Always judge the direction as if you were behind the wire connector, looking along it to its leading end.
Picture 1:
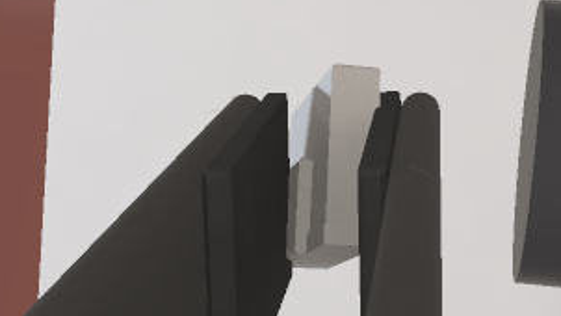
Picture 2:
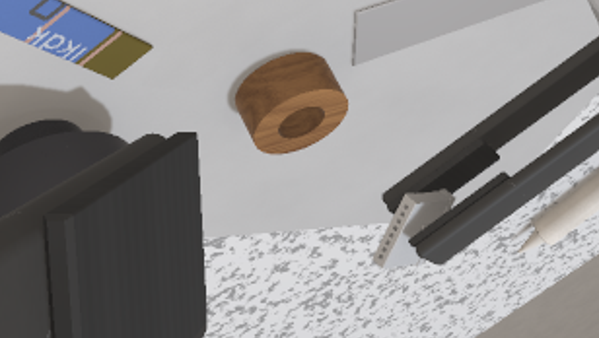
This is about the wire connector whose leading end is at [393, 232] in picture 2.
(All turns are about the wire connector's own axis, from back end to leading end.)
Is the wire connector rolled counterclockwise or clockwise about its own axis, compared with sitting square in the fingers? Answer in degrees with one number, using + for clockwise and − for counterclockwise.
18
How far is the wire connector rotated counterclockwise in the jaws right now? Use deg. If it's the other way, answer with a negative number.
-18
